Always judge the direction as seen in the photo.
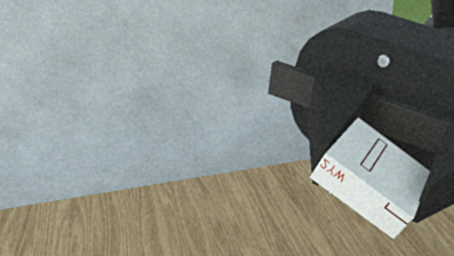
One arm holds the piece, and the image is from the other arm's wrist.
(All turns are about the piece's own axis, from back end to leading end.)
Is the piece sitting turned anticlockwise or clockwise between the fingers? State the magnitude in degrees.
19 degrees clockwise
